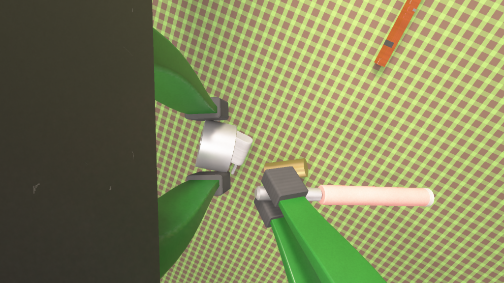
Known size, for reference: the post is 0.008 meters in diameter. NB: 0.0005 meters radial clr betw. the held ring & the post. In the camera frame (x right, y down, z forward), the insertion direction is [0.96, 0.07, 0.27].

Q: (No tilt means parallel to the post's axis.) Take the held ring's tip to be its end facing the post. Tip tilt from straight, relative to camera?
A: 4° toward the camera.
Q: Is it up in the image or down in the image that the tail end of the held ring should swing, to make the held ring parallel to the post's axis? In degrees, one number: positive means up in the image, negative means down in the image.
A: -9
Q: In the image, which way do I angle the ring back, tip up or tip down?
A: Tip up
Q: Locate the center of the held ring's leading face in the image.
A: (231, 149)
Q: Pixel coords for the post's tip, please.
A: (255, 193)
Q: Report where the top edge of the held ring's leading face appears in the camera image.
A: (235, 126)
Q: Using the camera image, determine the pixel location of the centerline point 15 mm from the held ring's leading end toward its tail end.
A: (203, 143)
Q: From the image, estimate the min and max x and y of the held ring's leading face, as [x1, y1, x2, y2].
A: [225, 125, 237, 172]
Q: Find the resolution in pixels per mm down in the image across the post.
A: 1.8
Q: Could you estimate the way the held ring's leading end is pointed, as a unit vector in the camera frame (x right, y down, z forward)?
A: [0.96, 0.21, 0.18]
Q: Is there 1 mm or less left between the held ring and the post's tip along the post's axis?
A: no
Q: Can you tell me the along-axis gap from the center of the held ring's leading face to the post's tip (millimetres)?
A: 16 mm
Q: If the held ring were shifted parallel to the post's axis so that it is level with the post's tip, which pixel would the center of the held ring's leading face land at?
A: (258, 150)
